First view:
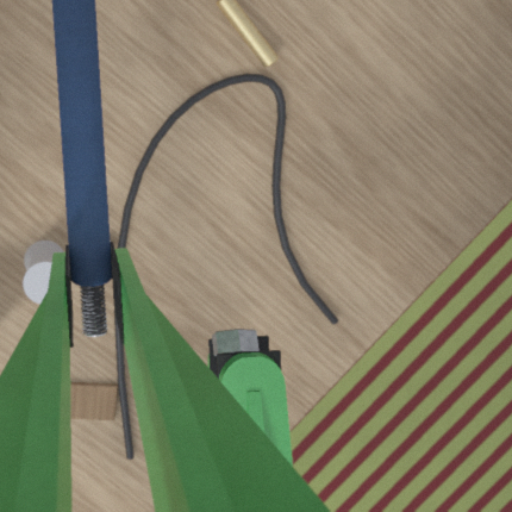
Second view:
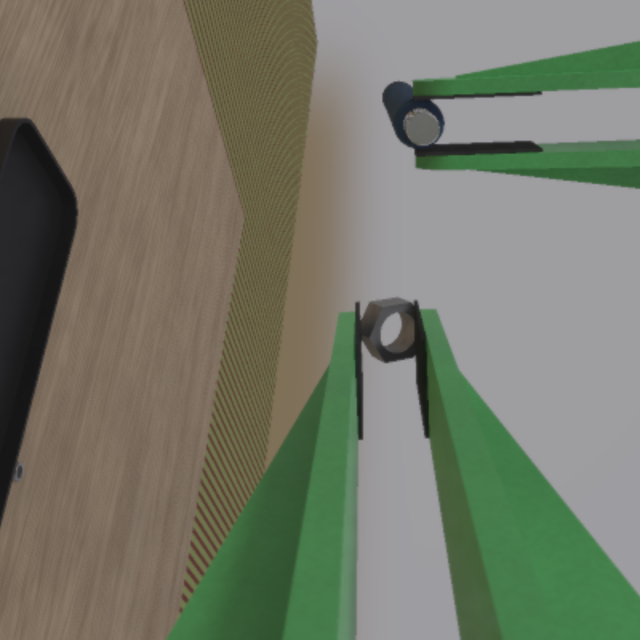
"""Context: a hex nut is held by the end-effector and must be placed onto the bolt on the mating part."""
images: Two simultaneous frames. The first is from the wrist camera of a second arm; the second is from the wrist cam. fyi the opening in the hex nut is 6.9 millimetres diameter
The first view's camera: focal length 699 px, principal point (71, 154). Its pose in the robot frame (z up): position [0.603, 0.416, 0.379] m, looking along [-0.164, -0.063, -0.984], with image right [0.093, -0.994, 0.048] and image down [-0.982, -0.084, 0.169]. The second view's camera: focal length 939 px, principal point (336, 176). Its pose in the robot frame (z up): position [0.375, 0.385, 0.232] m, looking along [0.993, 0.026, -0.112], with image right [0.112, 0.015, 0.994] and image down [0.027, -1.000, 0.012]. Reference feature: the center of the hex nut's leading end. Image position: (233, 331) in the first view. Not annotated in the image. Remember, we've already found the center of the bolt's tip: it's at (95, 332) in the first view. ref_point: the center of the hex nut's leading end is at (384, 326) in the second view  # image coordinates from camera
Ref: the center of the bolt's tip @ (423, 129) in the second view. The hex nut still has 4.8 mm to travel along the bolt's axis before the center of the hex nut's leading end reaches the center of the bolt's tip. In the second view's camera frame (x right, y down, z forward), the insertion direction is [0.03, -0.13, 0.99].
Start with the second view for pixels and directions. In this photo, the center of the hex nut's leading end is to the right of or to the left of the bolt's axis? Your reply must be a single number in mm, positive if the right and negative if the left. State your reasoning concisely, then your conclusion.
Leading end at (384, 326), bolt at (423, 129)
Gap along the axis ≈ 4.8 mm
Pushed straight on, it lands at (383, 318)
Its miss has a component of 37.9 px to the left
Scale that way ≈ 5.72 px/mm
Offset = 37.9 / 5.72 = 6.6 mm
=> -6.6

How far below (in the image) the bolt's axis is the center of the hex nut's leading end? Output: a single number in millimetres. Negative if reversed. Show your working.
Leading end at (384, 326), bolt at (423, 129)
Gap along the axis ≈ 4.8 mm
Pushed straight on, it lands at (383, 318)
Its miss has a component of 189.5 px toward the bottom of the picture
Scale that way ≈ 5.62 px/mm
Offset = 189.5 / 5.62 = 33.7 mm
=> +33.7

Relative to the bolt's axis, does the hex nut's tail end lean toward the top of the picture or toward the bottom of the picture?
Up

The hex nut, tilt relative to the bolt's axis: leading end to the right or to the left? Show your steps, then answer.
Leading end at (384, 326)
10 mm back along its center line: (413, 339)
If it were straight, that would be at (385, 343)
The difference has a component of 28.5 px to the right
At about 6.16 px/mm, that's 28.5 / 6.16 = 4.6 mm
Its tail end leans asin(4.6 / 10) = 27° that way, so its leading end points to the left
=> Left
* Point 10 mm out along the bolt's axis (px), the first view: (97, 375)
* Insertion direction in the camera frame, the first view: [-0.07, -0.99, -0.09]
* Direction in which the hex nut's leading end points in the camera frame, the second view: [-0.44, -0.07, 0.90]
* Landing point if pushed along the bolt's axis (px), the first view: (232, 312)

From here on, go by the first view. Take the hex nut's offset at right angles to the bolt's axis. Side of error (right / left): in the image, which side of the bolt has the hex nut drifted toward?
Right
